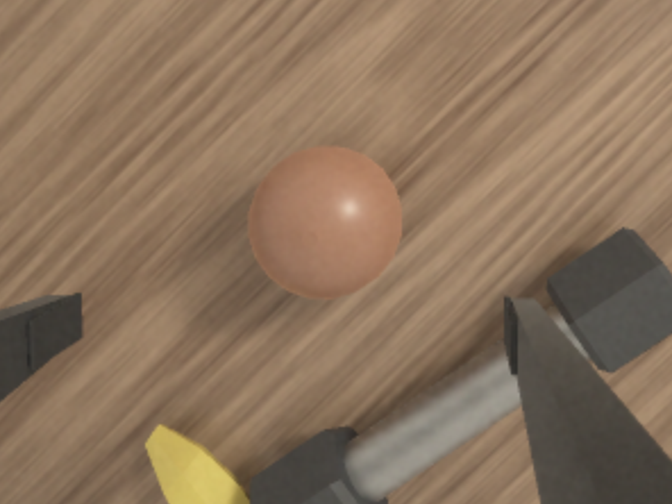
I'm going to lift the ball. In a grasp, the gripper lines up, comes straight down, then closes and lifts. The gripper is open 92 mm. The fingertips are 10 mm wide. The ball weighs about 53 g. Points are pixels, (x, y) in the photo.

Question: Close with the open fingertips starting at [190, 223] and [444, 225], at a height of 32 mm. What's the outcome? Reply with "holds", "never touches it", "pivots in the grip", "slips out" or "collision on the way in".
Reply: holds
